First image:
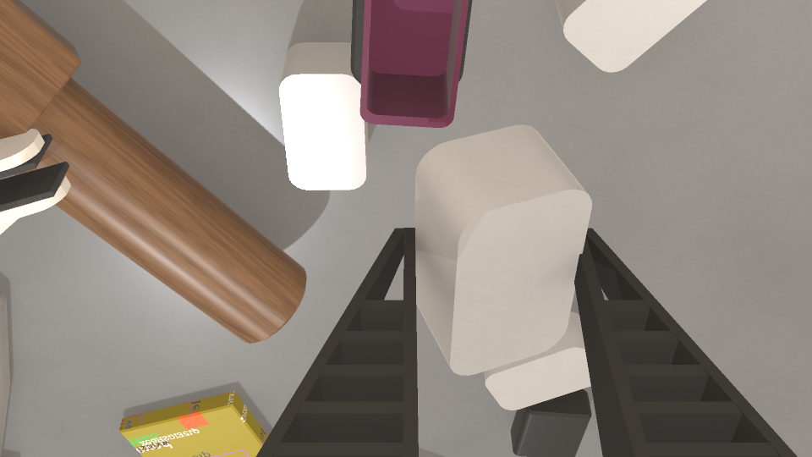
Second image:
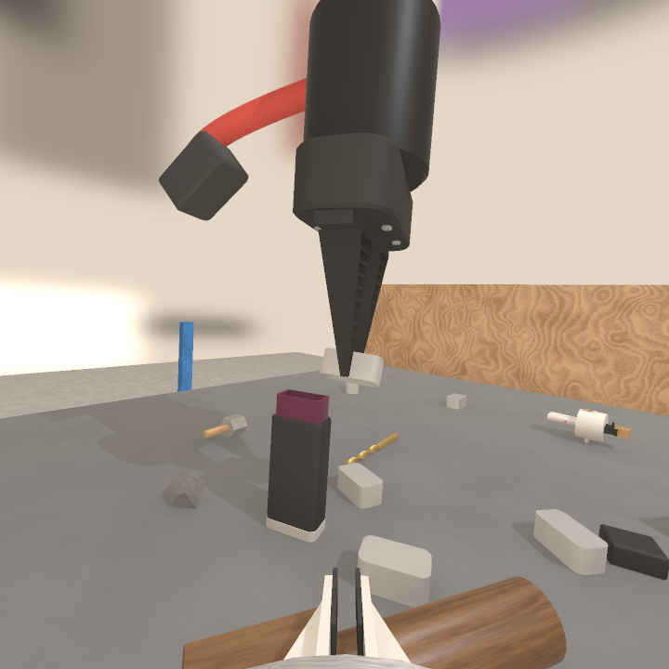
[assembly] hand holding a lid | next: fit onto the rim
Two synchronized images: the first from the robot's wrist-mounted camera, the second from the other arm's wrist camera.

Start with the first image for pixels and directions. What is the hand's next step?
Tilt the lid's back end 21° left and 5° toward the camera, pivoting on its leading end. Twist it 4° clockwise, as seen from its back end. Move the lid 7.0 mm left and 24.0 mm toward the camera. Then push it straight on.
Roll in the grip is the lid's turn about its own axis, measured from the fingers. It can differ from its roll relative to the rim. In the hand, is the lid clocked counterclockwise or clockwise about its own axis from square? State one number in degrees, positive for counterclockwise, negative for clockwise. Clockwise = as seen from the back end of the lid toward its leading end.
-1
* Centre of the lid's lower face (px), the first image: (473,220)
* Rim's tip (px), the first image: (413,42)
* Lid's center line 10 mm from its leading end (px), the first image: (503,267)
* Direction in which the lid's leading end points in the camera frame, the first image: [-0.36, -0.64, 0.67]
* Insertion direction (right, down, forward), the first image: [0.00, -0.65, 0.76]
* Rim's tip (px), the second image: (303,395)
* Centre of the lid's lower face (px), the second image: (349,380)
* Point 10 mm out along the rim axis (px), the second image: (304,377)
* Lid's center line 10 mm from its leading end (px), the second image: (352,363)
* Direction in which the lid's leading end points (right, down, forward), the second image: [-0.22, 0.94, -0.26]
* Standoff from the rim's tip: 9.6 mm
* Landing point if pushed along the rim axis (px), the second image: (348,397)
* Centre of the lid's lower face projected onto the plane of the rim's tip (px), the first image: (469,180)
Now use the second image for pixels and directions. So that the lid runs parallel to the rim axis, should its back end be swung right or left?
Left
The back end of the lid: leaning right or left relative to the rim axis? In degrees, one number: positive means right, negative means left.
9
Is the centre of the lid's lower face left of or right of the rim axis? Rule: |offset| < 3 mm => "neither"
Right
